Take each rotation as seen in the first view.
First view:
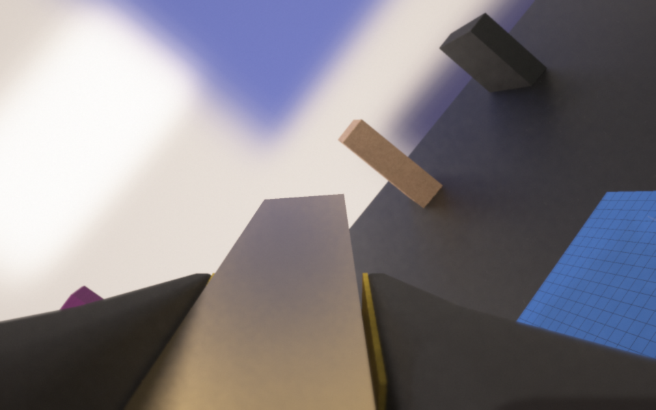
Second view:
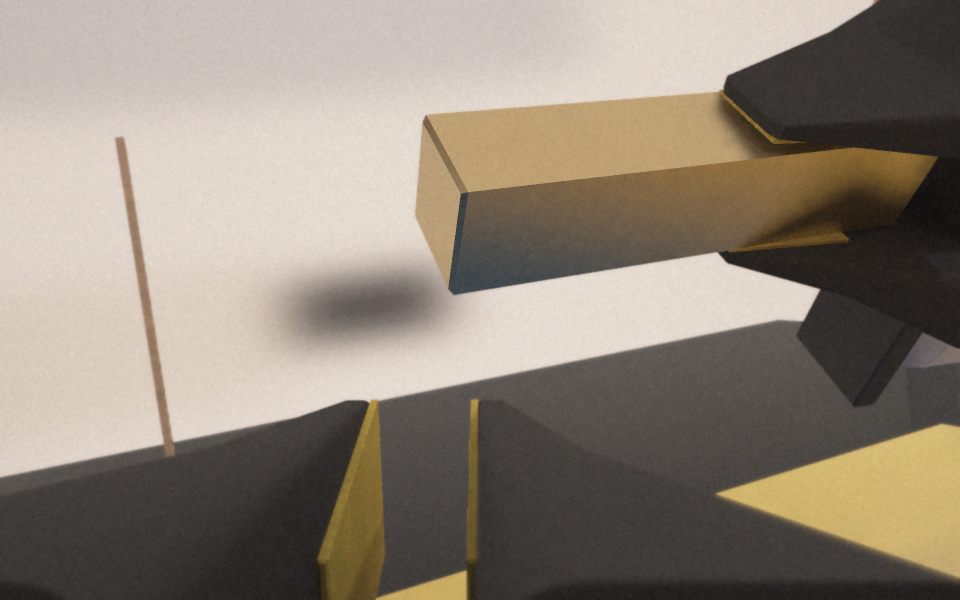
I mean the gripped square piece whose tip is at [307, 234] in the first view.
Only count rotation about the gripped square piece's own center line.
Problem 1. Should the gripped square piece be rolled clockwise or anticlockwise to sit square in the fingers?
clockwise
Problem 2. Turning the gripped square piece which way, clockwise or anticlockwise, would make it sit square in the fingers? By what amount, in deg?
4° clockwise
